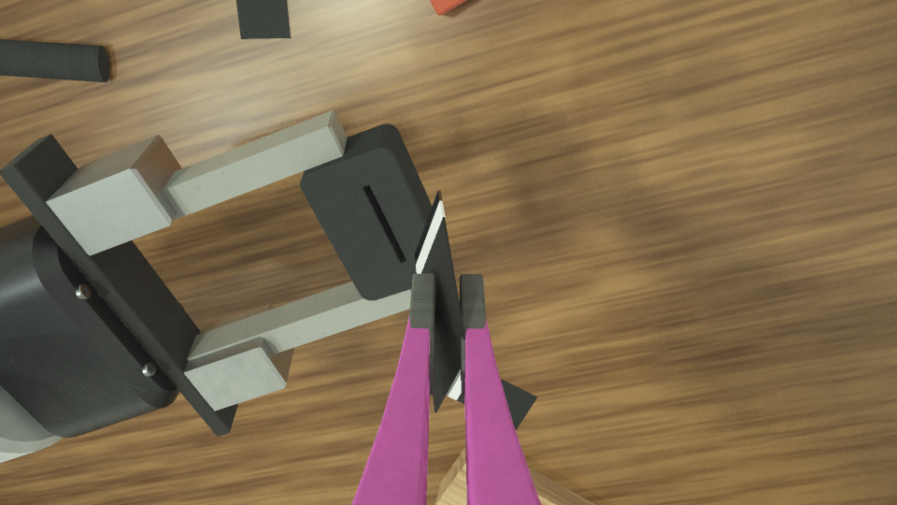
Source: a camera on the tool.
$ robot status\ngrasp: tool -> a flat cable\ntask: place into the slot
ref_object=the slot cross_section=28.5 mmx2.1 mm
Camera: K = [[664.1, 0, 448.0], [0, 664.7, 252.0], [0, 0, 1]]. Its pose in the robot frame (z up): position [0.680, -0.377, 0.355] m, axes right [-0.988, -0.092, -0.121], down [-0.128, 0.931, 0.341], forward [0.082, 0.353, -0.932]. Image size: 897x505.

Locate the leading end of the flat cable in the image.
[426, 224]

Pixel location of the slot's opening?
[385, 225]

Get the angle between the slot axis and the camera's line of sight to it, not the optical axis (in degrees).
31 degrees

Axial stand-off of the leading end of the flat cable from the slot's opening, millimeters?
9 mm

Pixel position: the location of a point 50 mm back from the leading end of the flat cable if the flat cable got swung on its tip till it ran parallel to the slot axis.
[425, 338]

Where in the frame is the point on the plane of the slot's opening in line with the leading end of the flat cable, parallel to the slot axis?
[427, 208]

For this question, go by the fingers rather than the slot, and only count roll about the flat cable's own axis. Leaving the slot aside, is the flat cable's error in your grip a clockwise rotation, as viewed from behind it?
Yes

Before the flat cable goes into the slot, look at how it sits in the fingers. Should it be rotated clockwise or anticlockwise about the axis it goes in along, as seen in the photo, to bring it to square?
It should be rotated anticlockwise.

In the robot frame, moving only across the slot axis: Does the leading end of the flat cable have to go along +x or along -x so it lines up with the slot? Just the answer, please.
+x

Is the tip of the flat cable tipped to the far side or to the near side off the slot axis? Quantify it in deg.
Near side, 16 degrees

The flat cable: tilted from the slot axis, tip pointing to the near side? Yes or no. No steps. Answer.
Yes

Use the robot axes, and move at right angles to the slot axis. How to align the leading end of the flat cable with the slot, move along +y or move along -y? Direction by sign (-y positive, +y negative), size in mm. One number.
-7

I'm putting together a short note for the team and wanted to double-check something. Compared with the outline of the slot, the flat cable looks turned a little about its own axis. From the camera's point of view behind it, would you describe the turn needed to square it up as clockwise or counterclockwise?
Counterclockwise

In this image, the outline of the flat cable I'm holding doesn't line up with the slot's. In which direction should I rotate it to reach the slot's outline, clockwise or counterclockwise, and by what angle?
Counterclockwise, 35°.

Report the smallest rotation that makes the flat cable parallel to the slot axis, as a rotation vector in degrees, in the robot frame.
[16, 8, 1]

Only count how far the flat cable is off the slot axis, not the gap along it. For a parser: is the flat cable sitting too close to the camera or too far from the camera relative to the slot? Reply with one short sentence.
It is too close to the camera.

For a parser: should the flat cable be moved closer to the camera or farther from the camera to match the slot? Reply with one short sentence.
It should be moved farther from the camera.

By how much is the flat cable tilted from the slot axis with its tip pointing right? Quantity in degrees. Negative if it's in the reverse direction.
-8
